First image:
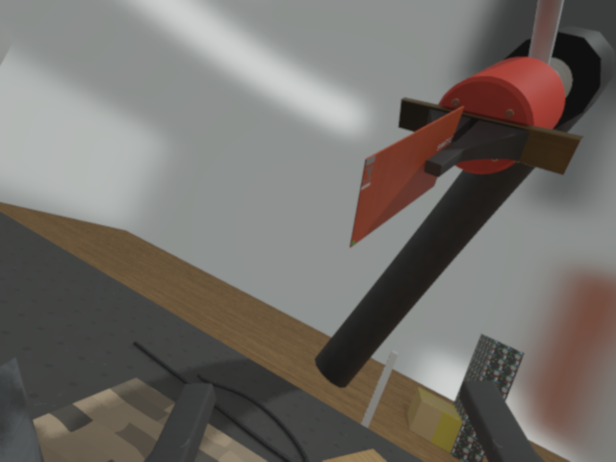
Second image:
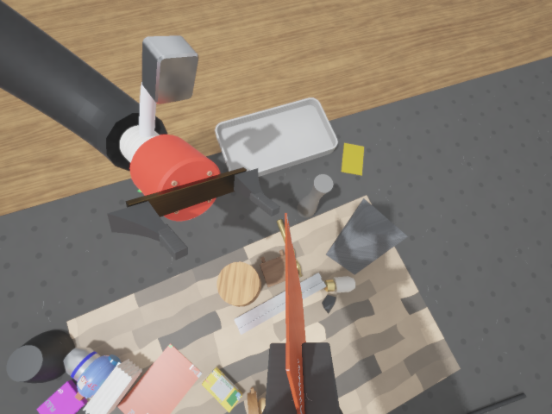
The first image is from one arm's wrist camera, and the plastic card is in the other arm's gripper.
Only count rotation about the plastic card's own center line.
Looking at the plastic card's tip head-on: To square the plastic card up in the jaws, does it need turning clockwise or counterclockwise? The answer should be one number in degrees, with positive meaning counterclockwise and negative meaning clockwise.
7
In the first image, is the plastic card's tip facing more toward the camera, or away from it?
Toward
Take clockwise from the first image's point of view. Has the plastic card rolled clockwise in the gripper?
Yes
